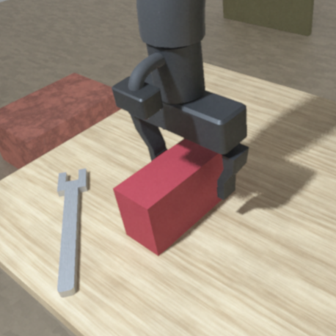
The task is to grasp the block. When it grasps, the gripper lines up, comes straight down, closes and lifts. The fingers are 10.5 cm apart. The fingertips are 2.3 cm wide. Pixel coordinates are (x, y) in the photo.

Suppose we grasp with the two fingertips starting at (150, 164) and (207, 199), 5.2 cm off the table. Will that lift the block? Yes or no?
Yes
